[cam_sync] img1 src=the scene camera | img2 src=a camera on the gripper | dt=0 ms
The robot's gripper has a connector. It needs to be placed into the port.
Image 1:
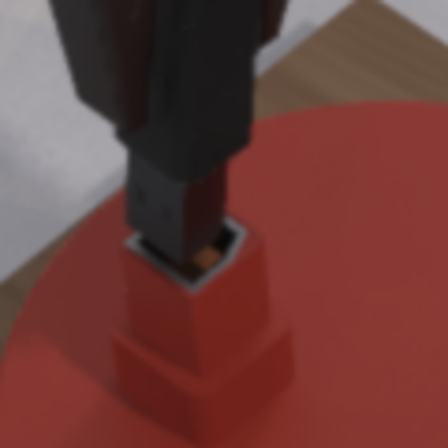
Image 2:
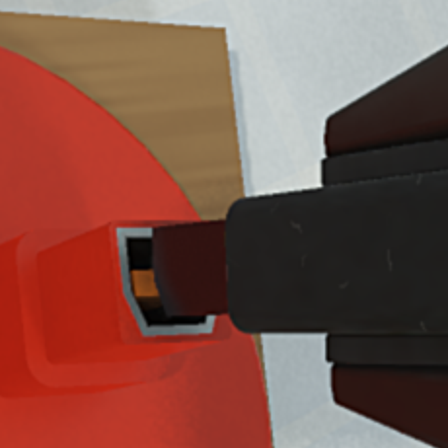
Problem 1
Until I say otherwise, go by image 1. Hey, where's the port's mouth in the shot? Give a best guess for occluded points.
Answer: (191, 241)
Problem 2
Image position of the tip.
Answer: (179, 227)
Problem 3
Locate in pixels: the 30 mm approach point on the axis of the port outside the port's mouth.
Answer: (168, 39)
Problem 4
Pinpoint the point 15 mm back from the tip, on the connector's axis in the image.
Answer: (183, 117)
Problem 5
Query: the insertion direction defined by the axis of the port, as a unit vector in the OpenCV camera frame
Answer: [-0.02, 0.73, 0.68]
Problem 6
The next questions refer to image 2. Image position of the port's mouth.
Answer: (171, 281)
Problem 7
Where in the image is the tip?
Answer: (192, 271)
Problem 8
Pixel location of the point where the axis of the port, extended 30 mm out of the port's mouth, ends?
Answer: (413, 202)
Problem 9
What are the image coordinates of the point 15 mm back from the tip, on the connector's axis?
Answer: (305, 263)
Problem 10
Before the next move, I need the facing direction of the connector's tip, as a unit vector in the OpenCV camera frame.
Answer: [-0.49, -0.01, 0.87]
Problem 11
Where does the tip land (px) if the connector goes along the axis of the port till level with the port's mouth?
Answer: (180, 275)
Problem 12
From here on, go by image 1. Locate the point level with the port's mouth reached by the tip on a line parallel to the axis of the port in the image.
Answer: (181, 239)
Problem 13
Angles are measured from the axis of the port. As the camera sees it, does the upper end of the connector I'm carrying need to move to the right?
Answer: No
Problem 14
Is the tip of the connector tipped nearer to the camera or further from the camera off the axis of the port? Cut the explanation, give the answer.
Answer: Nearer
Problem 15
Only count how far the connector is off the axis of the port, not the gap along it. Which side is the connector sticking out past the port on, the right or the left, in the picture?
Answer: left
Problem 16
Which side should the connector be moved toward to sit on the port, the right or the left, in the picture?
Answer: right
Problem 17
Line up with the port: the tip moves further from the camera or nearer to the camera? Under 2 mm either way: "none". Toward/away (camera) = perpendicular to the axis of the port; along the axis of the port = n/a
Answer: none
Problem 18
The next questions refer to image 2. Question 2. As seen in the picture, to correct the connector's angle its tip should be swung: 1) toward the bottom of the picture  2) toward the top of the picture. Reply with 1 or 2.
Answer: 1
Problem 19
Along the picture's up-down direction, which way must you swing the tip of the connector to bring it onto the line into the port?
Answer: Downward
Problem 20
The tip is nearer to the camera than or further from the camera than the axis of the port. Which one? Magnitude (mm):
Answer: 1 mm further
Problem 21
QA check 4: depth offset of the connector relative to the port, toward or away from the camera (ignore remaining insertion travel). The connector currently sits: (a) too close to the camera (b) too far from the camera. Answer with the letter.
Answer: b
